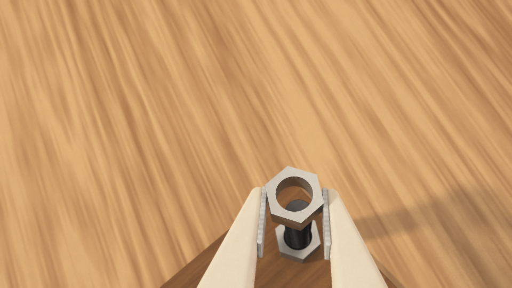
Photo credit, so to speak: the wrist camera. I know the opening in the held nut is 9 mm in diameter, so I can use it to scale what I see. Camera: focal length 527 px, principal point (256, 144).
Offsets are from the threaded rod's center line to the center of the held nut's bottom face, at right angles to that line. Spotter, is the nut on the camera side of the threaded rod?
Yes
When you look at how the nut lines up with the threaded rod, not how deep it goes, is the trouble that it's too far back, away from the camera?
No
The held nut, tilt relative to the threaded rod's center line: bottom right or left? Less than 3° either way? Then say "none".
none
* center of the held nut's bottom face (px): (294, 202)
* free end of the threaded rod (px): (298, 212)
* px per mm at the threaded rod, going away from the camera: 3.5
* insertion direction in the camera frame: [0.06, 0.42, 0.90]
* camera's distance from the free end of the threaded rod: 14.4 cm
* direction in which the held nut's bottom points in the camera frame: [0.06, 0.42, 0.90]
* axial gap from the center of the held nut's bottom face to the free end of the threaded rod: 11.0 mm
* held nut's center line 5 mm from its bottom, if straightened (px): (294, 196)
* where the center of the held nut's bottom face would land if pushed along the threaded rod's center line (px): (293, 216)
